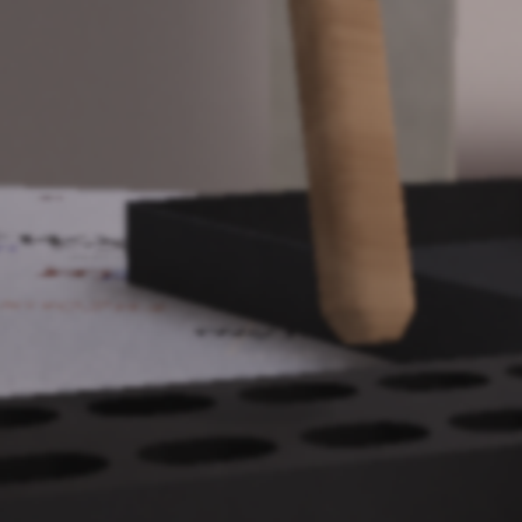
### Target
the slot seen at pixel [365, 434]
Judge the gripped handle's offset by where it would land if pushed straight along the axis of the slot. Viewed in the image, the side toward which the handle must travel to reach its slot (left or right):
Left
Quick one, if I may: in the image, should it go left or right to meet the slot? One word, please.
left
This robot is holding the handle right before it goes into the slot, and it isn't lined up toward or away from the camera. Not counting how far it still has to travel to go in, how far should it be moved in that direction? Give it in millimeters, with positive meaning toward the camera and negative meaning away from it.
+8.6 mm
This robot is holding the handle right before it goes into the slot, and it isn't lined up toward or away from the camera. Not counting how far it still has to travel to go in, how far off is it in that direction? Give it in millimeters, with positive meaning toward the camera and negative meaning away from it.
-8.6 mm
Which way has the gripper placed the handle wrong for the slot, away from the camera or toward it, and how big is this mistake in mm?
Away from the camera, 8.6 mm.
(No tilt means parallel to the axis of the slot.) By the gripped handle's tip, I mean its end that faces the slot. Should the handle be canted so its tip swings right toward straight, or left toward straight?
Left
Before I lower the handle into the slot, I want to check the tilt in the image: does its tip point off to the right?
Yes
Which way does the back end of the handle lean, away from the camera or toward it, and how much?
Away from the camera, 16.5 degrees.
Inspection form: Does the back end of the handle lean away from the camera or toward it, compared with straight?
The back end leans 16.5° away from the camera.
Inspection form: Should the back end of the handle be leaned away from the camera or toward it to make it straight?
The back end should be leaned 16.5° toward the camera.
